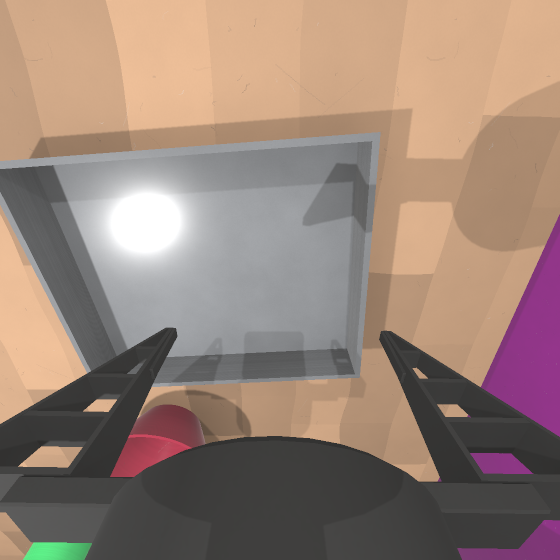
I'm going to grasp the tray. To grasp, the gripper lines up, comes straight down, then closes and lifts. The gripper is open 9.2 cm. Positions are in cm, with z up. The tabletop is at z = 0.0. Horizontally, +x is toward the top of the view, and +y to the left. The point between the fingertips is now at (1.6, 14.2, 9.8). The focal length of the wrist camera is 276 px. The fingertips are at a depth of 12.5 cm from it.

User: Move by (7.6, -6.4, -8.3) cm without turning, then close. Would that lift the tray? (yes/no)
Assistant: no

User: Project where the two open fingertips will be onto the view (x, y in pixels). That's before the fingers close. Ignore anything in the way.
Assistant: (309, 143) and (463, 145)

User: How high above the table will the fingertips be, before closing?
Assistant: 1.5 cm

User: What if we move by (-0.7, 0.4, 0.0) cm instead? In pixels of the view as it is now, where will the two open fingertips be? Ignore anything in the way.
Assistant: (170, 343) and (368, 346)

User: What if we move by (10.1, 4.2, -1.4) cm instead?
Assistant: (14, 61) and (289, 66)

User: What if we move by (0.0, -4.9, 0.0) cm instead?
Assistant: (284, 332) and (487, 335)

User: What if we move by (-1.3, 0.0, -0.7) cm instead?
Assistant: (186, 344) and (370, 347)

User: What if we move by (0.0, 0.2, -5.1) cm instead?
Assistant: (202, 280) and (351, 283)

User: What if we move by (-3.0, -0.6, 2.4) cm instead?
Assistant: (184, 423) and (400, 426)

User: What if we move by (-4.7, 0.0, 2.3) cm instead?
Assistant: (177, 447) and (378, 450)

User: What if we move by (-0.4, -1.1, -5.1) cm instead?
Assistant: (223, 285) and (370, 288)
